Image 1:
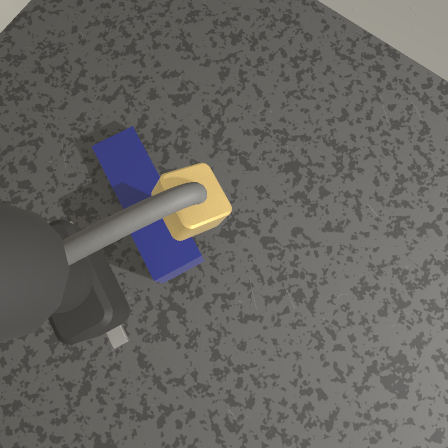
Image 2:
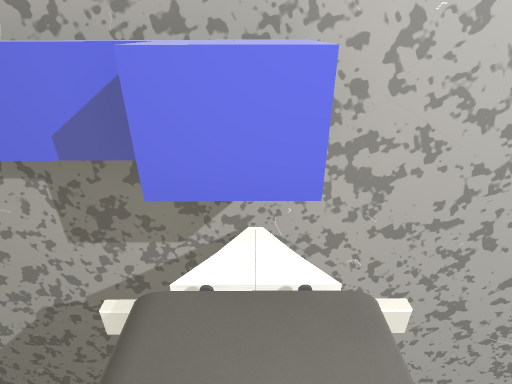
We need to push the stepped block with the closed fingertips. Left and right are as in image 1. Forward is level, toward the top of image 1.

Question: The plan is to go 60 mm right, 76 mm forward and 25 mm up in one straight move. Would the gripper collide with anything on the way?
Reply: Yes
